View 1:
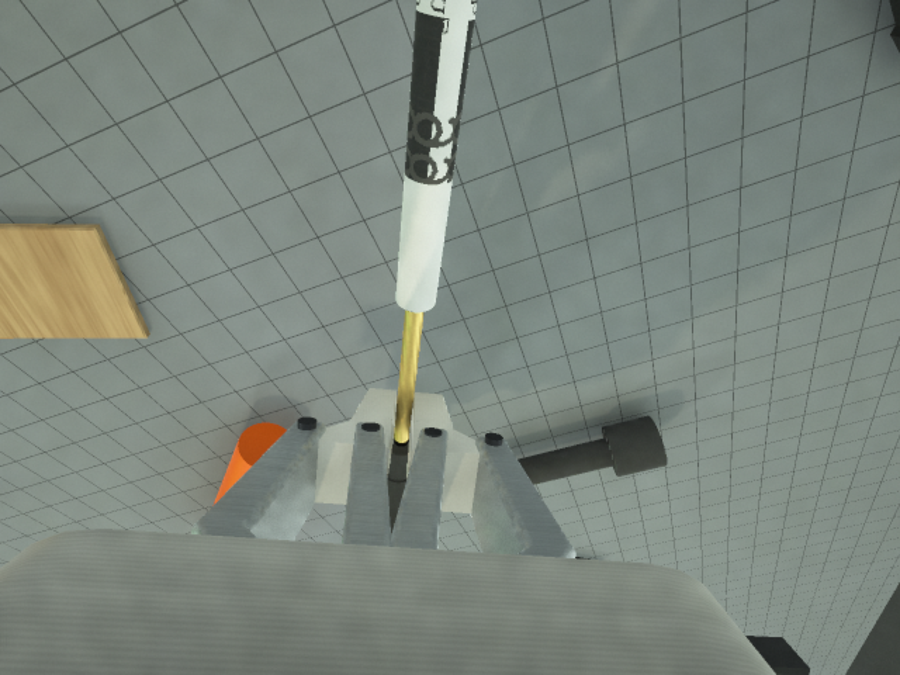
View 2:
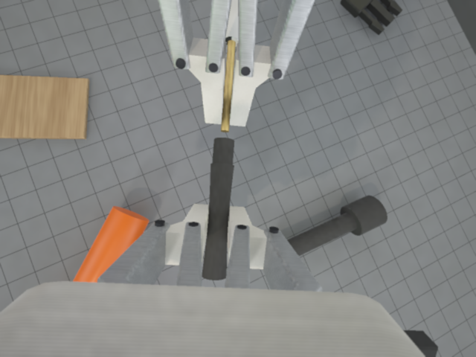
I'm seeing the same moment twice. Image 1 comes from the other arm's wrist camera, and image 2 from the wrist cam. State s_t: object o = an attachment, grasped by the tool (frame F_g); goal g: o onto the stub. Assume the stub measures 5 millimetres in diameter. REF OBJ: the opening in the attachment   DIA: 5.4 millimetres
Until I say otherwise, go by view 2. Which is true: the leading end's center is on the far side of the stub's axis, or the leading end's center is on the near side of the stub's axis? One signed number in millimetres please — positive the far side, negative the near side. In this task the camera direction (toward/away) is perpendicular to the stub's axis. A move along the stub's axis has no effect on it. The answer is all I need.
2
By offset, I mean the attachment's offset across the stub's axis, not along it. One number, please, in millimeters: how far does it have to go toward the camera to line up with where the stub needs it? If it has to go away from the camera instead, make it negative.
+2 mm
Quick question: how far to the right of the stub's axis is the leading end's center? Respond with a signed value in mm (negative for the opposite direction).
0
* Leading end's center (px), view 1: (401, 440)
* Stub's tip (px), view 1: (401, 436)
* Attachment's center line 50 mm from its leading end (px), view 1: (394, 512)
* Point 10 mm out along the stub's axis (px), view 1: (399, 454)
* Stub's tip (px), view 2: (224, 131)
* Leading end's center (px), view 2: (224, 139)
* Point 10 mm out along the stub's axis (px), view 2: (223, 147)
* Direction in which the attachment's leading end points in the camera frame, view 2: [0.07, -0.99, 0.10]
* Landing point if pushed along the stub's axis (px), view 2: (224, 132)
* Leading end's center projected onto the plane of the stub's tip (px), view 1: (402, 431)
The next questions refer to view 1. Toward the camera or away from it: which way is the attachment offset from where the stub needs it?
Away
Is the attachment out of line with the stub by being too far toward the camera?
No
